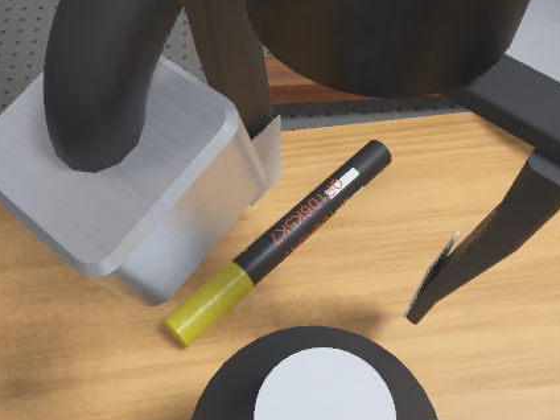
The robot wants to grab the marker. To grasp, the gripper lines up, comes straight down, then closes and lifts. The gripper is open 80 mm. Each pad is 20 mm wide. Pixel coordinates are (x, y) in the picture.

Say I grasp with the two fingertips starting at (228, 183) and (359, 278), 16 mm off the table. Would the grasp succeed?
No
